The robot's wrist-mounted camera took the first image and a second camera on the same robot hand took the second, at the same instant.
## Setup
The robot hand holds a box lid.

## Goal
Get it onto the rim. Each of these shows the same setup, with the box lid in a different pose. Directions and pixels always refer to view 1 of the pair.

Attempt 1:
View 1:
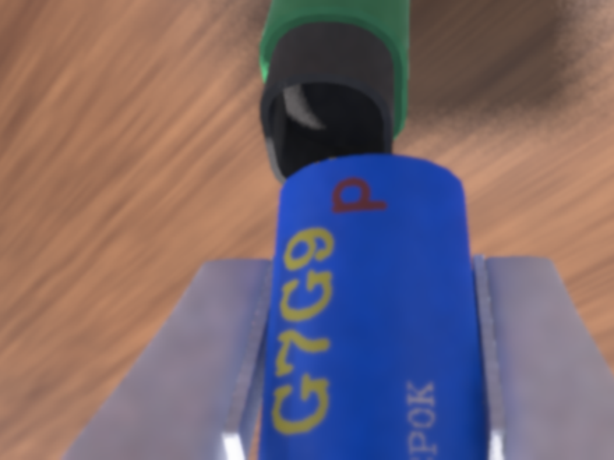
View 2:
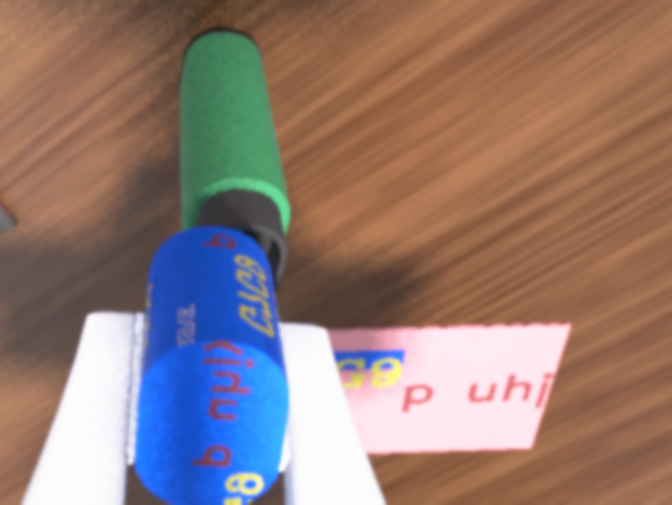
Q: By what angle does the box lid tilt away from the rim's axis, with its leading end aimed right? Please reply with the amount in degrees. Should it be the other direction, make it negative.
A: -4
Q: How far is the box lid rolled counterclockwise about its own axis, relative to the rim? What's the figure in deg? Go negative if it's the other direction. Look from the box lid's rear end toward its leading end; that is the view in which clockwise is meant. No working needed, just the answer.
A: 3
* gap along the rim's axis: 8 mm

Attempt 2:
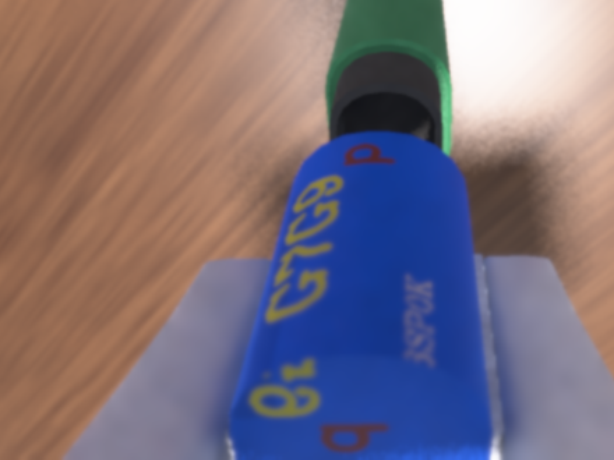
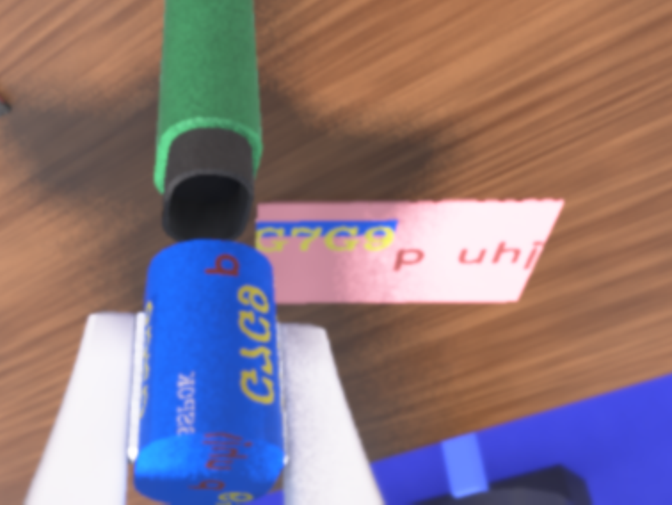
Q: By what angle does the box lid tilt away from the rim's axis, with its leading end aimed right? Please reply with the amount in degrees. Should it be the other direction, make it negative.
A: 0
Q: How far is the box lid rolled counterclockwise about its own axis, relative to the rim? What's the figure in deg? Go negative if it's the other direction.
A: 0
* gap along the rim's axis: 14 mm

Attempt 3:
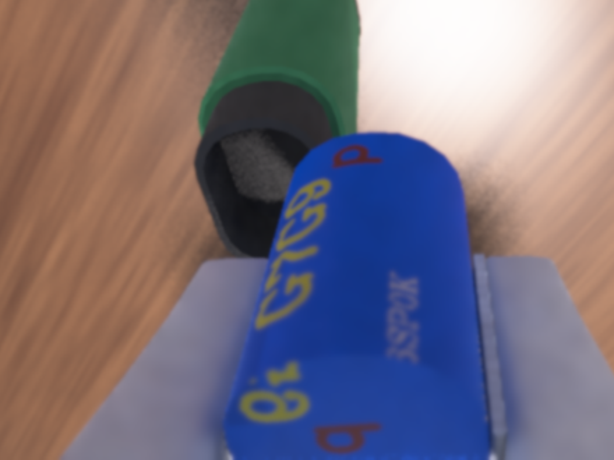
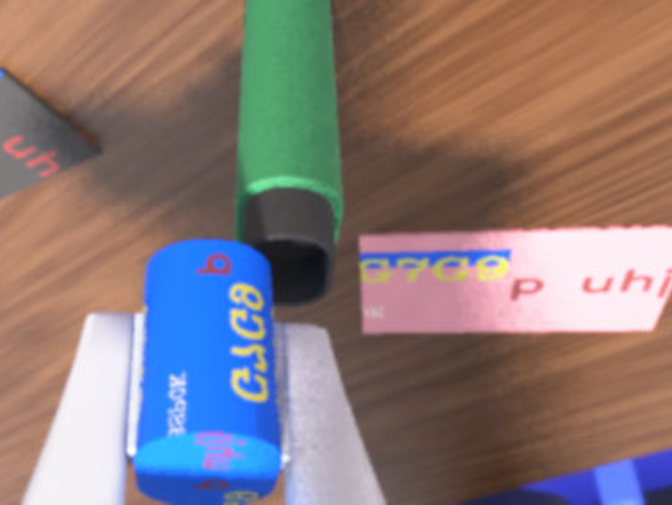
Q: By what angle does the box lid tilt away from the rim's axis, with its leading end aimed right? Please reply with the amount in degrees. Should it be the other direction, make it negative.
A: 4
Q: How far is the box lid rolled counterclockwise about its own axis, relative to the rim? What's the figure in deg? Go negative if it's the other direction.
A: -2
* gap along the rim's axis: 5 mm

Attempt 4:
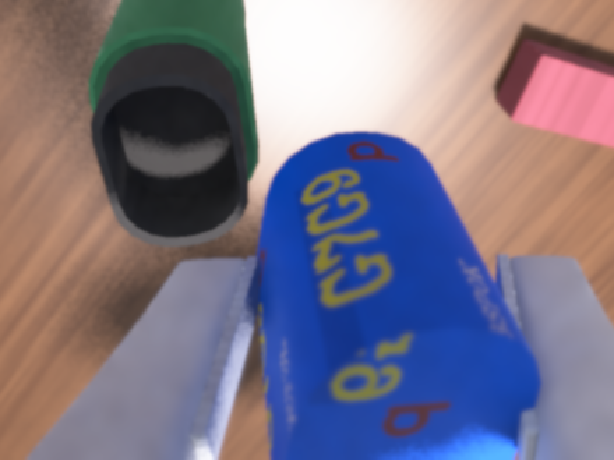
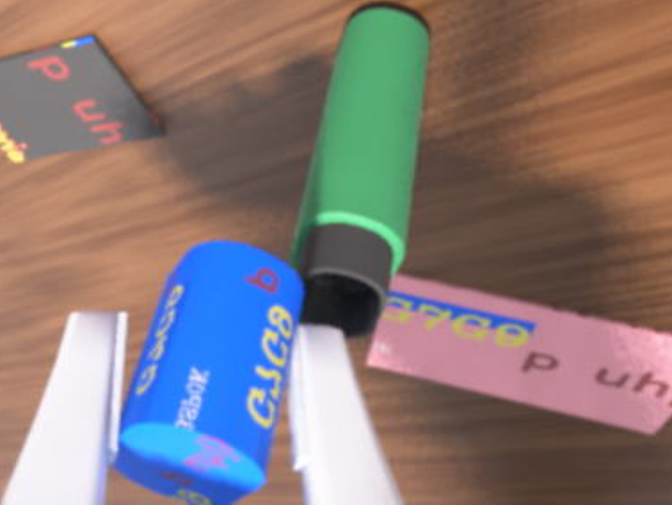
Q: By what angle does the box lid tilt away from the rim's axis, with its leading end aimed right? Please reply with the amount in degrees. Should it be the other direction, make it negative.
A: 0
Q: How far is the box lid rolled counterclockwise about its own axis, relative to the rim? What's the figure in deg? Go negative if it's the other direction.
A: -14
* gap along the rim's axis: 7 mm
